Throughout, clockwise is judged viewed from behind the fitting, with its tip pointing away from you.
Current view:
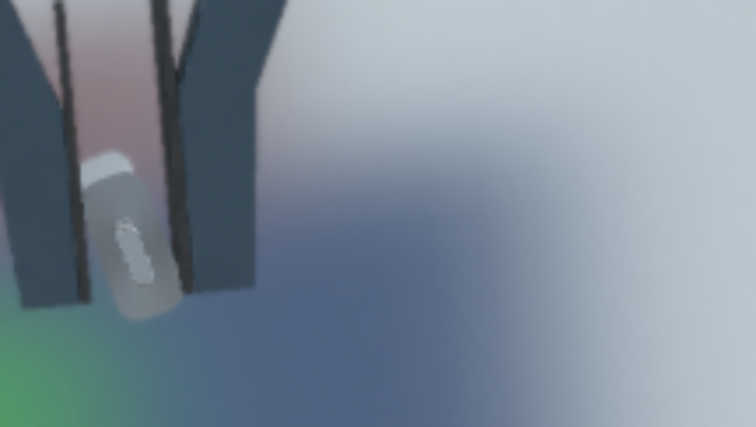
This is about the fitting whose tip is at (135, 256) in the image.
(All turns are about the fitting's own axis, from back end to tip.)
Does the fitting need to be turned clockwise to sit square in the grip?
No
